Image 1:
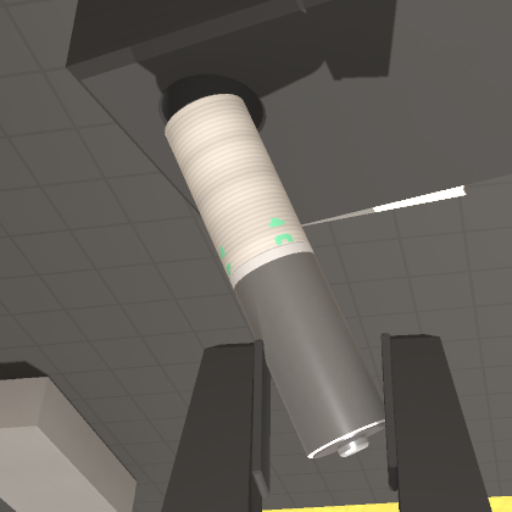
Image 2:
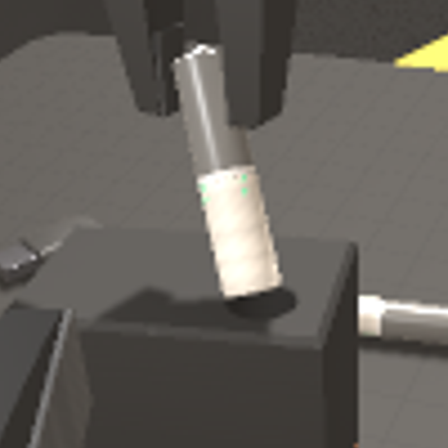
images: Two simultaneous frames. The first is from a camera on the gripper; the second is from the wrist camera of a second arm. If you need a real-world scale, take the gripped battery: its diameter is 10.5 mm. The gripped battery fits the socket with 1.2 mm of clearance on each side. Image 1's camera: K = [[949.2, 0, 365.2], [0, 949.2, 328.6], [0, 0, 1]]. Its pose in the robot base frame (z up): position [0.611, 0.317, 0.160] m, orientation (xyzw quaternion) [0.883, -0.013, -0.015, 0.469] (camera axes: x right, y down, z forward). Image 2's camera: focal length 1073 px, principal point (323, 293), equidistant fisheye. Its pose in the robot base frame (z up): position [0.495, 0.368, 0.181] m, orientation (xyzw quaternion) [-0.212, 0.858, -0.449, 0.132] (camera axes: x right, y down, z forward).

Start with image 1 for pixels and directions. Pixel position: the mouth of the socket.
(212, 112)
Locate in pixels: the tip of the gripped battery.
(203, 116)
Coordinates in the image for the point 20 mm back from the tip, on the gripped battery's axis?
(268, 258)
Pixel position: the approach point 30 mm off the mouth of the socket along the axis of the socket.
(195, 314)
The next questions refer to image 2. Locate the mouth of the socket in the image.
(261, 300)
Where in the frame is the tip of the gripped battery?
(253, 292)
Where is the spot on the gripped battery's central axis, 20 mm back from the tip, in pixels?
(228, 184)
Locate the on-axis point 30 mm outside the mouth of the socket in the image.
(253, 148)
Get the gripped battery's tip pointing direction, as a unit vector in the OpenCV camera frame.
[0.22, 0.97, 0.04]
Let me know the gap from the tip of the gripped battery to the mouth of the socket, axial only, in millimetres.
3
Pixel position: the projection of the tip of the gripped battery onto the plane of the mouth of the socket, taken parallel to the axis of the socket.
(254, 308)
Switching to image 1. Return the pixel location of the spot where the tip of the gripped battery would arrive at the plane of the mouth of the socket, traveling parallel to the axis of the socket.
(205, 95)
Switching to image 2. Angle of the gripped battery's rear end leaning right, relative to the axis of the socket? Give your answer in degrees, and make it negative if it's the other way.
-10
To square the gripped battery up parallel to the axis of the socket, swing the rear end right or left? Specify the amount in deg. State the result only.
10 deg right
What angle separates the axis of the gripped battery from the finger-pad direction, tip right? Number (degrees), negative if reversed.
22
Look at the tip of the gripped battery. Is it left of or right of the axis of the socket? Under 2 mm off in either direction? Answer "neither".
neither
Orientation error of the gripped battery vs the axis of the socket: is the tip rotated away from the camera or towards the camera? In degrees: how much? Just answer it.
28 deg towards
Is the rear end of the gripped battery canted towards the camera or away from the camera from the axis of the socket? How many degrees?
28 deg away
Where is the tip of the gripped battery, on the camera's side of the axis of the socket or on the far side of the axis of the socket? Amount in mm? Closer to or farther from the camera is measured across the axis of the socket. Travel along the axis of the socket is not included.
3 mm to the camera's side
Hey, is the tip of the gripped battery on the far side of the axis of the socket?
no
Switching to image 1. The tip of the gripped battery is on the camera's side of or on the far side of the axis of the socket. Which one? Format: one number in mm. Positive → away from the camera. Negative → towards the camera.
-3
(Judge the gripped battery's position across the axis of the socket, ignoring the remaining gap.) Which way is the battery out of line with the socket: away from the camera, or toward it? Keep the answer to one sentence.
It is out of line toward the camera.
